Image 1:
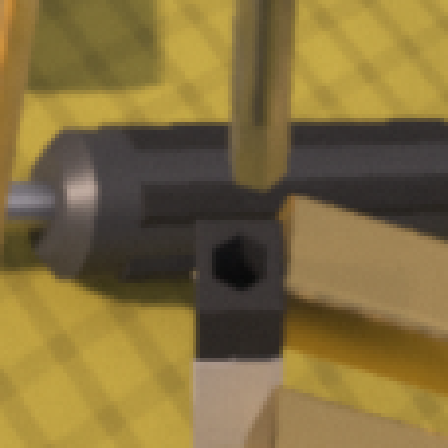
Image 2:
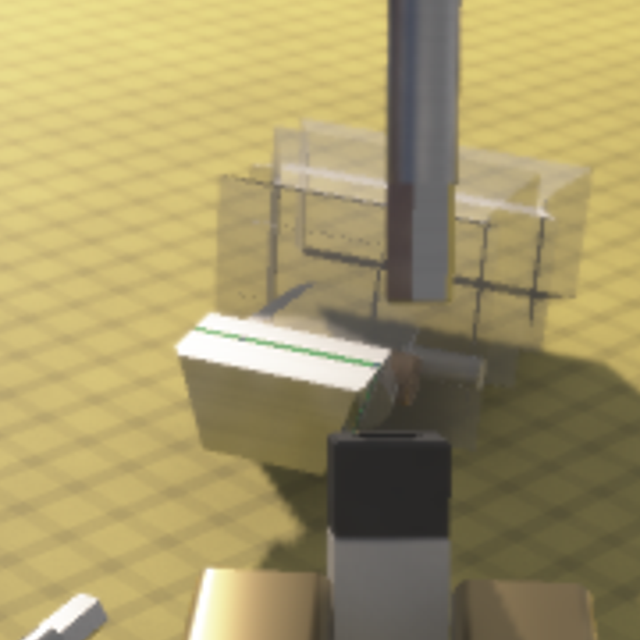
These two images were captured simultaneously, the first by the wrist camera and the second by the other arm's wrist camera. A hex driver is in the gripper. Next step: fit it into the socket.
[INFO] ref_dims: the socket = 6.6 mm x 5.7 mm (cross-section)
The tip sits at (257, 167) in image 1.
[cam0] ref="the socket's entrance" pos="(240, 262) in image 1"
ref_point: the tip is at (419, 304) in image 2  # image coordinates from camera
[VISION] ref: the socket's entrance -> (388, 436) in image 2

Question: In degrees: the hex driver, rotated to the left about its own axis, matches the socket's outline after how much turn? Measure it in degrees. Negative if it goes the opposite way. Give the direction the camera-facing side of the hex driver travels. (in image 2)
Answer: 12
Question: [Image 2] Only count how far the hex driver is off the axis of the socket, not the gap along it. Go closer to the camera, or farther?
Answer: Farther.
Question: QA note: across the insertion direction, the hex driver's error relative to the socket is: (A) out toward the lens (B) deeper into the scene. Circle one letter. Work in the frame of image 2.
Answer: A
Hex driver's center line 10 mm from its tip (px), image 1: (260, 99)
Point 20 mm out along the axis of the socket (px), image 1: (245, 131)
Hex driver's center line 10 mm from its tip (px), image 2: (421, 183)
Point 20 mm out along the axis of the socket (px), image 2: (389, 201)
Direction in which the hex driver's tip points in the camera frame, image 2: [-0.01, 0.98, 0.20]
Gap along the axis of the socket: 11.4 mm
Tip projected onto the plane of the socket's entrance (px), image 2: (418, 437)
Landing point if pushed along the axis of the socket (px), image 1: (254, 239)
